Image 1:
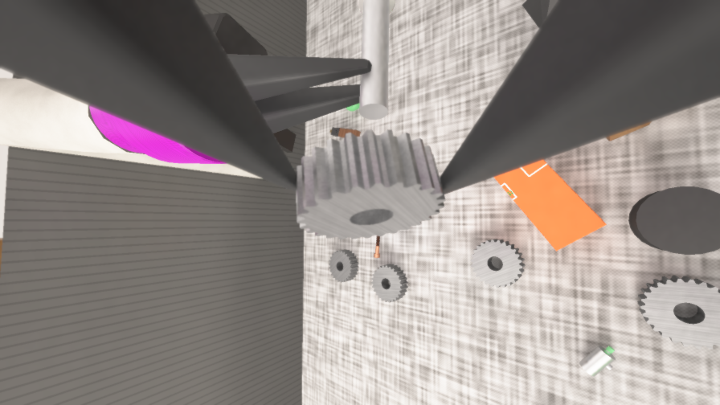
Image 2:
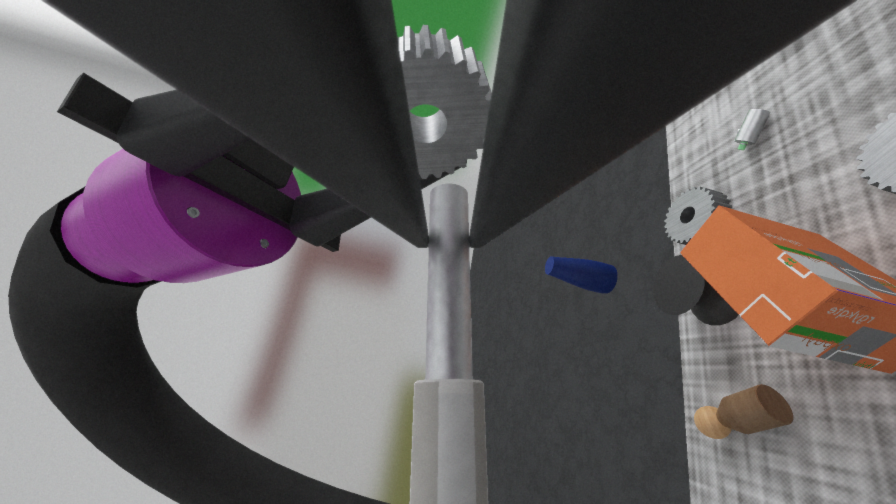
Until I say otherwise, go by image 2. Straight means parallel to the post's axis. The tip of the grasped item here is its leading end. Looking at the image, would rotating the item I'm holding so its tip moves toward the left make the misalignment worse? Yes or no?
No
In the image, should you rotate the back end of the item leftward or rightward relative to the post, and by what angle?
Rightward, 4°
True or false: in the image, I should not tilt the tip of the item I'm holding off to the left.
False
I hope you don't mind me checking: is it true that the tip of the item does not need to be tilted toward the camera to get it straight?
Yes
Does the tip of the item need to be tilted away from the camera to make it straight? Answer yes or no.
yes
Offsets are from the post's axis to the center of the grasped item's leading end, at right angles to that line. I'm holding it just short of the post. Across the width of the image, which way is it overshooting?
To the left.
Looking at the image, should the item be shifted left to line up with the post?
No
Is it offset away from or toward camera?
Away
